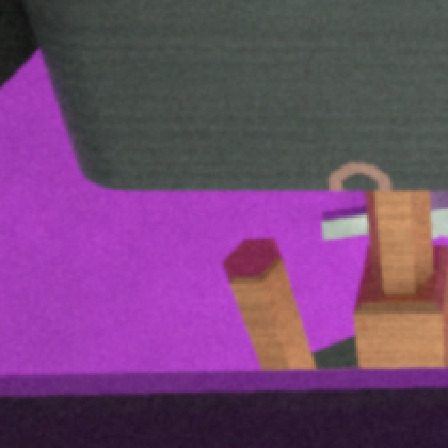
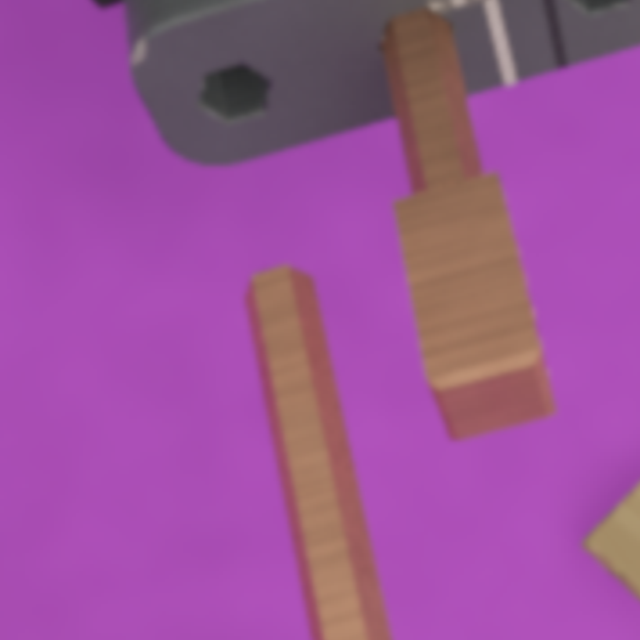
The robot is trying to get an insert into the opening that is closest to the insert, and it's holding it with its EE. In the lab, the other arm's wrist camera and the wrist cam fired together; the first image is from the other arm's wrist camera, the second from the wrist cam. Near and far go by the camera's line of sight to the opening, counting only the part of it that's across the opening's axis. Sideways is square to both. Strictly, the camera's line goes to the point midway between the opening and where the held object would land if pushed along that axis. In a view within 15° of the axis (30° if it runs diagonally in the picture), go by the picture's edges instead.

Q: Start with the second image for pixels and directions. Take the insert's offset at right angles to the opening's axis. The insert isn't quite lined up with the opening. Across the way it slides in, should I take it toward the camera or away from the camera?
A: toward

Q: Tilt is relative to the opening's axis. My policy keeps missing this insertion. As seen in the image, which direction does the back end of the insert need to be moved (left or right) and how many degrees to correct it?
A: Left, 3 degrees

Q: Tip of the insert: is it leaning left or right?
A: Left.

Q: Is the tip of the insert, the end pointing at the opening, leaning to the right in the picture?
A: No

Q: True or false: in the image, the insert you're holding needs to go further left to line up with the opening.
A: True

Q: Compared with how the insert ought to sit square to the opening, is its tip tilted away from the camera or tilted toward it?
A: Toward it

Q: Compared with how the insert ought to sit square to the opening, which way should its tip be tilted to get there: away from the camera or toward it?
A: Away from the camera

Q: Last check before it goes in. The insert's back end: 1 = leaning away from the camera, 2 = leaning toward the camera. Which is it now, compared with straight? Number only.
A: 1
